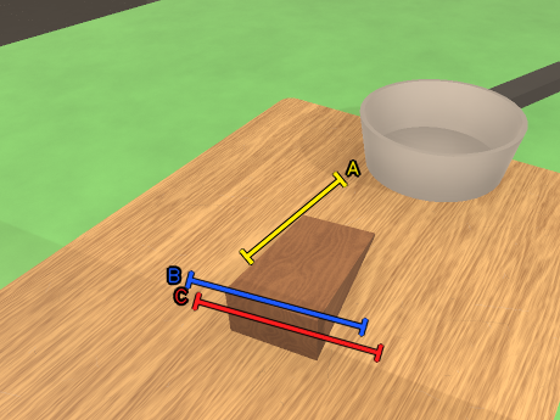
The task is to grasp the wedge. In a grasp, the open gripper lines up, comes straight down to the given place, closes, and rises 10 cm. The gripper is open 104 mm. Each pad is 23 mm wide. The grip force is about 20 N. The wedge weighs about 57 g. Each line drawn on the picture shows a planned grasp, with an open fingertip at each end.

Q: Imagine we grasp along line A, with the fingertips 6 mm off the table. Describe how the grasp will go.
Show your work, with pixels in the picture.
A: Open fingertips: [246, 256] and [340, 179]
Way in: clear.
The fingers overlap it by 8 mm from their tips.
They only catch its edge, so the first finger pushes it aside.
Answer: A finger catches its edge, and pushes it aside.
